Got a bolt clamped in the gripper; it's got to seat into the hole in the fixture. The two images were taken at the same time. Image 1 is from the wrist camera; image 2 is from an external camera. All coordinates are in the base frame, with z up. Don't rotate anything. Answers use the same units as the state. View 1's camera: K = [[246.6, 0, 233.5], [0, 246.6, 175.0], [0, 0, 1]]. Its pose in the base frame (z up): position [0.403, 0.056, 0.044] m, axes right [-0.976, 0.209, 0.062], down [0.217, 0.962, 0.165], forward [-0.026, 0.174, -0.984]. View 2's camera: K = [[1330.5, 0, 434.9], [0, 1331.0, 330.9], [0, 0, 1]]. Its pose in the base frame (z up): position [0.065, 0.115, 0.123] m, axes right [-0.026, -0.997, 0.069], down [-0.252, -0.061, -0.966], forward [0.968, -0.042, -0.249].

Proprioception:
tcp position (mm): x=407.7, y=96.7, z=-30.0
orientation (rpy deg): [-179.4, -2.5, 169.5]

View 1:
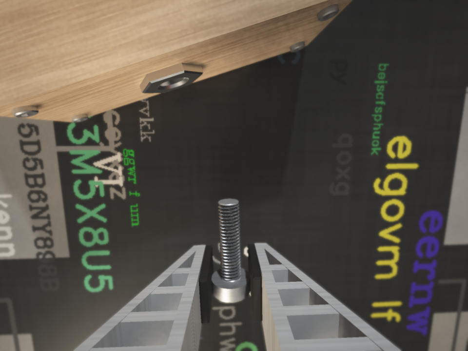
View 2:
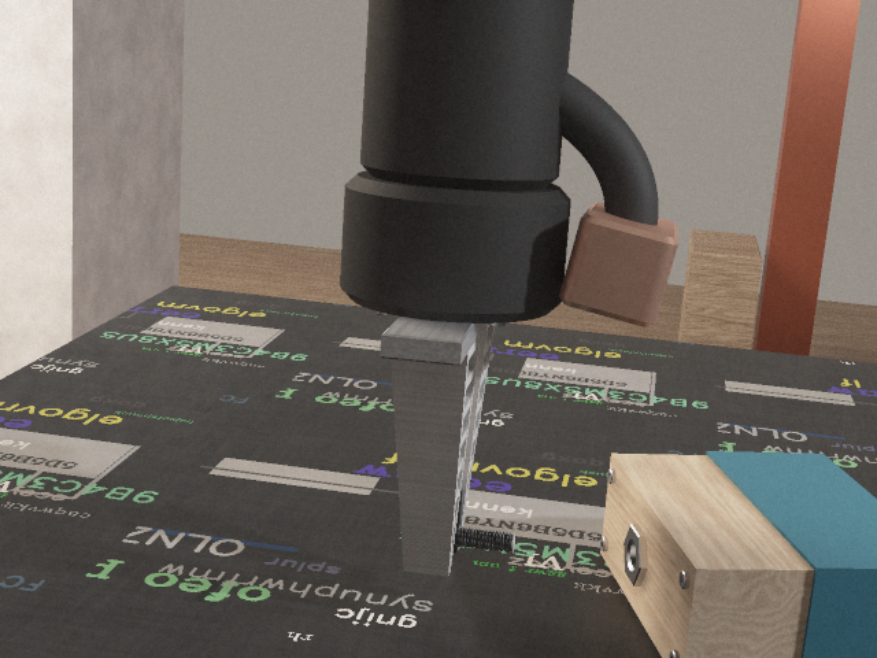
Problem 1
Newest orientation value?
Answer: [-179.4, -2.5, 169.5]
